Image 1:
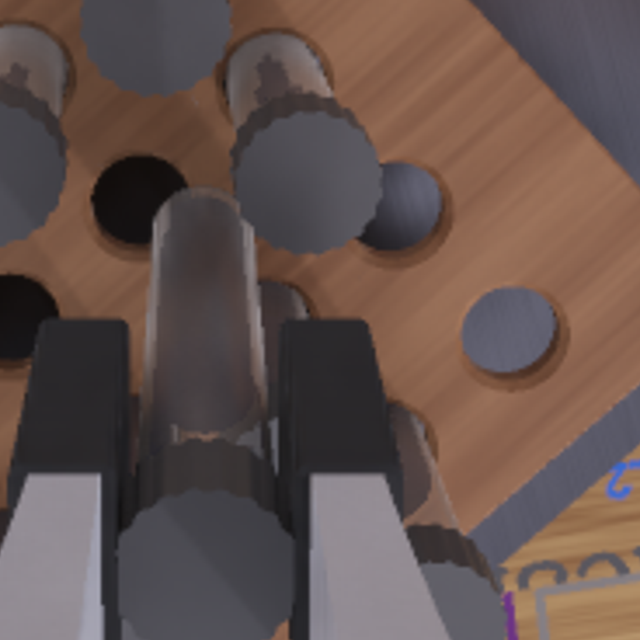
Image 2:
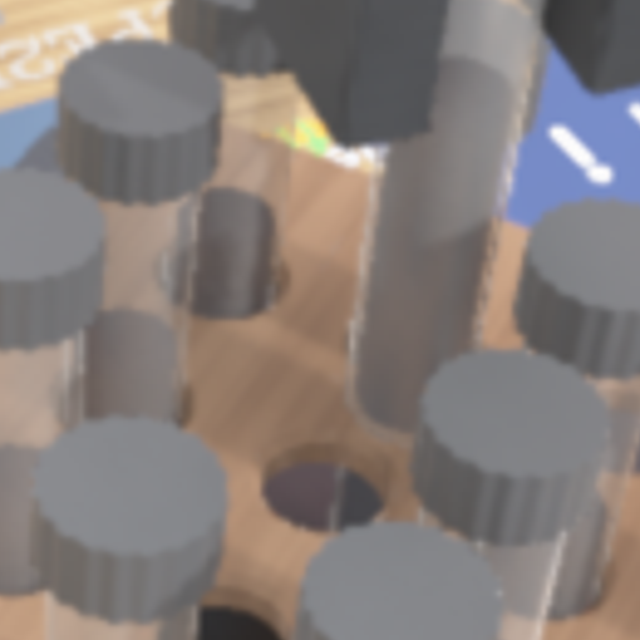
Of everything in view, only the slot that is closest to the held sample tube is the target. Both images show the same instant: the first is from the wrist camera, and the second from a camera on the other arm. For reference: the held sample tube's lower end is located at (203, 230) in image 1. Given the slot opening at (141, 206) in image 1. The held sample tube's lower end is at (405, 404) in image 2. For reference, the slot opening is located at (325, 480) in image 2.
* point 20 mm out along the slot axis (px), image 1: (142, 272)
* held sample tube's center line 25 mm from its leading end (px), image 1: (203, 336)
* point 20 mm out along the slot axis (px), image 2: (350, 308)
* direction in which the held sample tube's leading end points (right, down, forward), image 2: [-0.03, 0.63, 0.77]
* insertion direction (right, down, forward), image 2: [-0.05, 0.68, 0.73]
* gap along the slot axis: 7.6 mm
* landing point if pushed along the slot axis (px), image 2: (394, 466)
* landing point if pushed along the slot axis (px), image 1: (200, 207)
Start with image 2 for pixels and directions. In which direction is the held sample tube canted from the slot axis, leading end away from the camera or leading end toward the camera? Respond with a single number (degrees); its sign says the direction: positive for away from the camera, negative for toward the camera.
4
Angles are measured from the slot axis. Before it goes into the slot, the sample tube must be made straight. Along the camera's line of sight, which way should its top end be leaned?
Away from the camera
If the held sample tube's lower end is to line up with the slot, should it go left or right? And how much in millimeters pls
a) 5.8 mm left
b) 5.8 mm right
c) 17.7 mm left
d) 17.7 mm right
a
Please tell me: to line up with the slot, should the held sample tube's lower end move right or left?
left
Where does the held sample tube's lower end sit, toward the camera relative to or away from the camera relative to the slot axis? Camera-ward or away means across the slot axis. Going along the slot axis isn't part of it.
away
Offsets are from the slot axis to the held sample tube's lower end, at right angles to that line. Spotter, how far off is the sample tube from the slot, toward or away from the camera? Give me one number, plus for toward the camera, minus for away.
-3.1 mm
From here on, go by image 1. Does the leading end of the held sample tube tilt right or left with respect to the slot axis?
right
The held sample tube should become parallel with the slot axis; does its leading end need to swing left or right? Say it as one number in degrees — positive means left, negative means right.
3
